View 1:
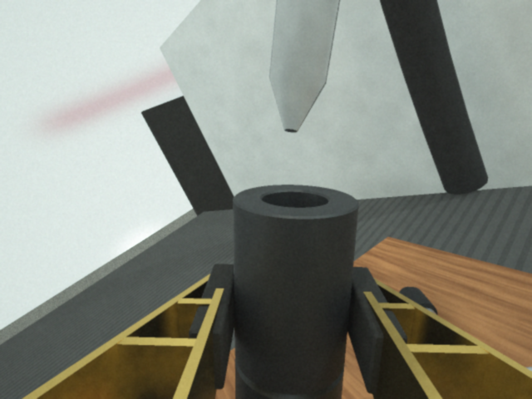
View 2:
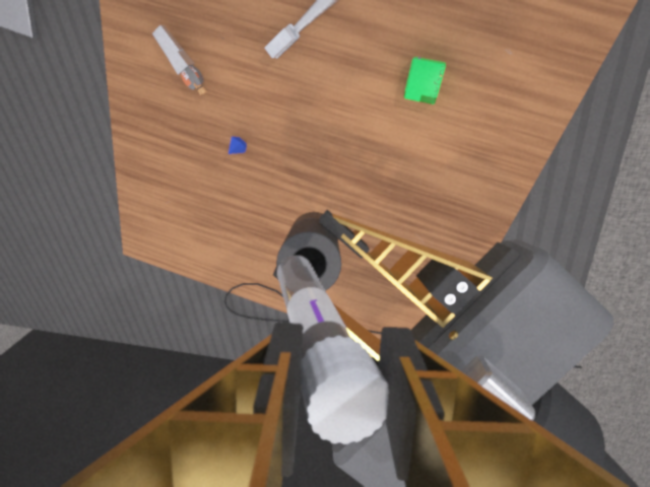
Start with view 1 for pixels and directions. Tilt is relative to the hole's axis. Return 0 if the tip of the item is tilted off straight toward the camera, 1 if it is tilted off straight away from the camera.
1
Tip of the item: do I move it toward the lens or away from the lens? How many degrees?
Toward the lens, 11°
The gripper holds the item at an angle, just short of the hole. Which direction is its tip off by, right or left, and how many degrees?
Left, 6 degrees
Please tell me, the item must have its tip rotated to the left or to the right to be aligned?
To the right.
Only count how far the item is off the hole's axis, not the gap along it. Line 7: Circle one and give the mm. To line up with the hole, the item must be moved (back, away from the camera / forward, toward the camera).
Forward, toward the camera, 8 mm
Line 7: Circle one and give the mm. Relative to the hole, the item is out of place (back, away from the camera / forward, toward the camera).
Back, away from the camera, 8 mm
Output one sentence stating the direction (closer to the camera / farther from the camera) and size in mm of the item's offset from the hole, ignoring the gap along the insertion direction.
The item is 8 mm farther from the camera.
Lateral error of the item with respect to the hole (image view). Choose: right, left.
Left
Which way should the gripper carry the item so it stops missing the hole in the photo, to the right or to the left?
It should carry it to the right.
